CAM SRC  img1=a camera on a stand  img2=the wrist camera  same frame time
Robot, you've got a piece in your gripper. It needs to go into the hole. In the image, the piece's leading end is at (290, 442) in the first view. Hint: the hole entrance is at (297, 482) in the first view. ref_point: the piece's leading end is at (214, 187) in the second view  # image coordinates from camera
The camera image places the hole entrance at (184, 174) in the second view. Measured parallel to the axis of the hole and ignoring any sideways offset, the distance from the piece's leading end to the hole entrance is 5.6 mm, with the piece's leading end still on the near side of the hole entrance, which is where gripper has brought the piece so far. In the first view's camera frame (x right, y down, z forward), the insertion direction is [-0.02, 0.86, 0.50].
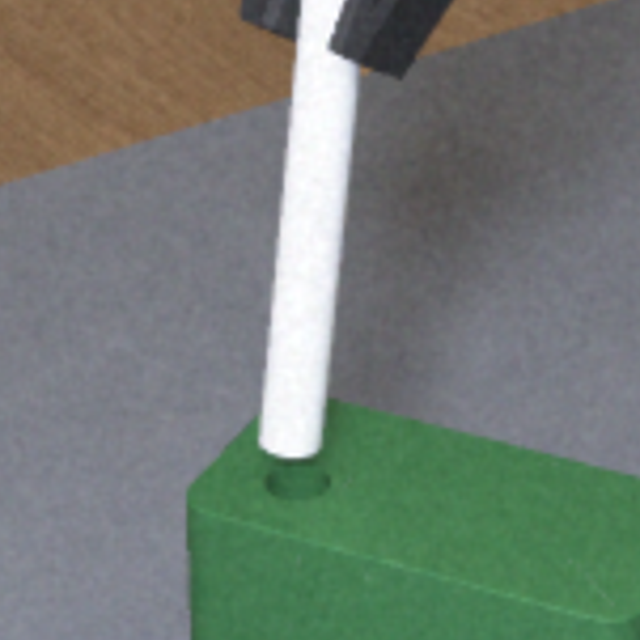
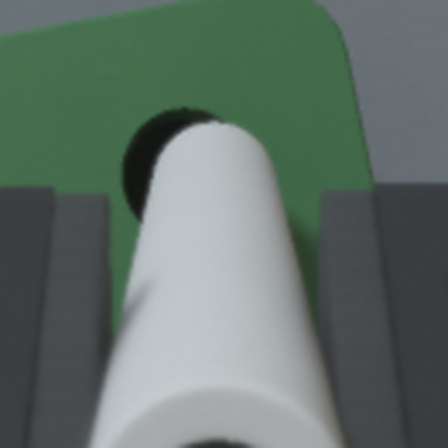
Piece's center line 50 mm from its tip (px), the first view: (322, 120)
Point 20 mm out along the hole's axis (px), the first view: (295, 363)
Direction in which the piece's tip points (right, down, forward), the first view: [-0.12, 0.90, 0.42]
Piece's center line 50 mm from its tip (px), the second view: (215, 316)
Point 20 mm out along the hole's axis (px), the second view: (190, 168)
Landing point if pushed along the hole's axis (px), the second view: (212, 188)
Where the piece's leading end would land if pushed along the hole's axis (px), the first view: (290, 475)
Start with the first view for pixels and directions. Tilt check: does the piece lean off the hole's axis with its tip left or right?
Left
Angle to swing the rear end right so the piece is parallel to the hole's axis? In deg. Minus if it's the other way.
-6
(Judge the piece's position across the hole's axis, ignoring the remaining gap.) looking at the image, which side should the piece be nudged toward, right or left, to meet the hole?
right
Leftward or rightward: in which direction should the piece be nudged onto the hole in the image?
Rightward
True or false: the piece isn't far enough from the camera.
False
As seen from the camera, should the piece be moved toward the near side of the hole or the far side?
near
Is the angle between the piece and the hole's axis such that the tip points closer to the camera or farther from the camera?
Closer
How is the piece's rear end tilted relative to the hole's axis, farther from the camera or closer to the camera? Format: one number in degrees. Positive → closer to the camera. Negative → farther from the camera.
-5
